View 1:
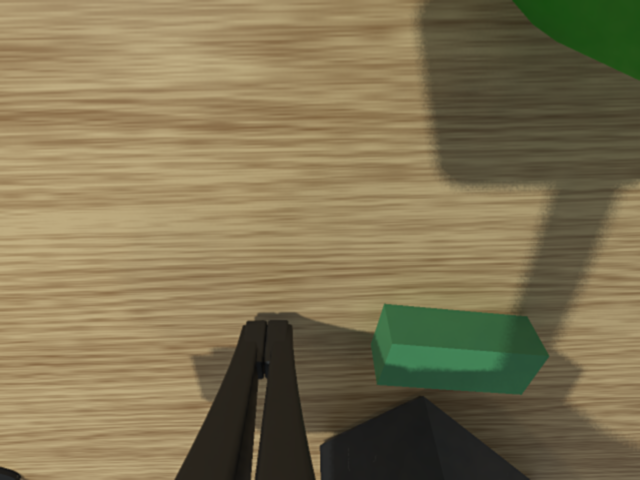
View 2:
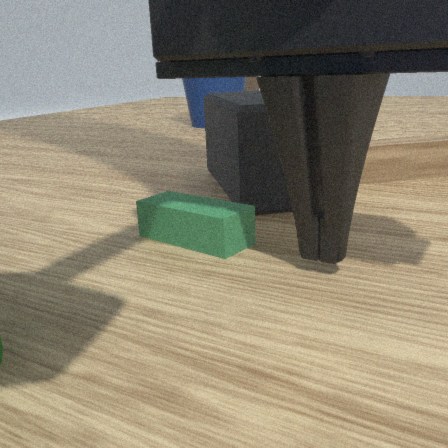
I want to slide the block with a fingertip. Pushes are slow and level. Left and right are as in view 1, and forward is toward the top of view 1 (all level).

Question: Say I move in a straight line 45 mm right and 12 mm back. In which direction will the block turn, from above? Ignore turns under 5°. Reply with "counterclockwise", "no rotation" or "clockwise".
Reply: counterclockwise
